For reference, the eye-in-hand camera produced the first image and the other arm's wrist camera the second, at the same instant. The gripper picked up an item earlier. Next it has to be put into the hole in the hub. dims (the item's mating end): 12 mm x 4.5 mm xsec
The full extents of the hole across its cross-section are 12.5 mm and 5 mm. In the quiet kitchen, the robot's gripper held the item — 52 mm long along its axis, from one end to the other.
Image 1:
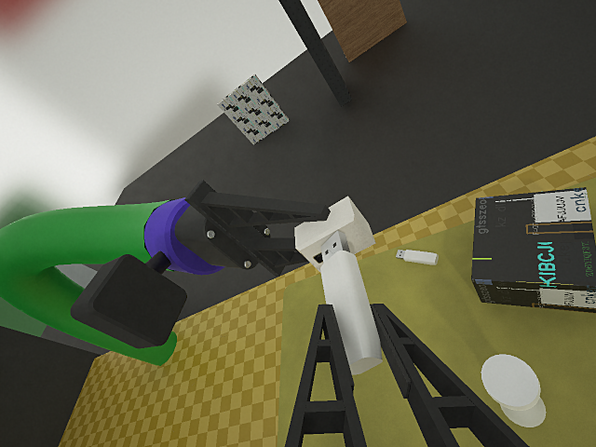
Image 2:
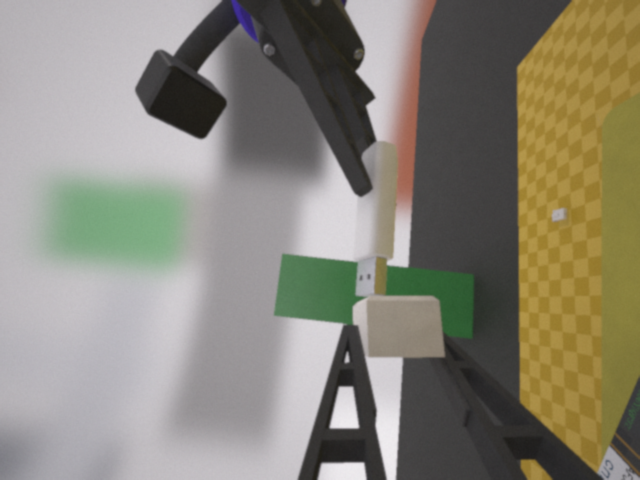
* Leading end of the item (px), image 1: (332, 240)
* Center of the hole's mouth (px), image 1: (327, 254)
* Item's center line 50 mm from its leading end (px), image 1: (359, 358)
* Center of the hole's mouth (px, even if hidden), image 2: (396, 298)
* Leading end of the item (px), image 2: (369, 295)
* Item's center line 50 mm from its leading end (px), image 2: (378, 157)
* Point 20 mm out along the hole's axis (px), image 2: (392, 235)
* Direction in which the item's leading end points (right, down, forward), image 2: [-0.10, 0.97, -0.23]
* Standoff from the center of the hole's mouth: 1 mm
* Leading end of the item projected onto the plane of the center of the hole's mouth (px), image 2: (370, 300)
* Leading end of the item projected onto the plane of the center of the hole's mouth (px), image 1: (332, 238)

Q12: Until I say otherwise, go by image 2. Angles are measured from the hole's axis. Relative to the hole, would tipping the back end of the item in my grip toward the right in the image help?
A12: No

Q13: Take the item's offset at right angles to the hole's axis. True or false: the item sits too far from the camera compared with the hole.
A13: True

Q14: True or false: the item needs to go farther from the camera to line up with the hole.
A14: False

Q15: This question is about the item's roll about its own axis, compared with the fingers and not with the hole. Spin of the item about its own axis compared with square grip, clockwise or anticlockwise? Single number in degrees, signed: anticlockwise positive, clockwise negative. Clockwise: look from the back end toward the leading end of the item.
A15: -32

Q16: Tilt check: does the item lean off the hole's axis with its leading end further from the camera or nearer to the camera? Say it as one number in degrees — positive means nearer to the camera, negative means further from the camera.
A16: 0

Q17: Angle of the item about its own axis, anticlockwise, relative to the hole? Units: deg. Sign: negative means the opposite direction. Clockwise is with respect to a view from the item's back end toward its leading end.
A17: 20

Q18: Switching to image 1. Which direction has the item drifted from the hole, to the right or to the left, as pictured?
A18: It has drifted to the right.

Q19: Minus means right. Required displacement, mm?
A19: 3 mm

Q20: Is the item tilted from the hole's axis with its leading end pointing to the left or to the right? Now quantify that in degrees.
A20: Left, 1 degree

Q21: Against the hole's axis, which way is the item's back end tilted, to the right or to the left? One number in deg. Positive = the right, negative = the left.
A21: 1
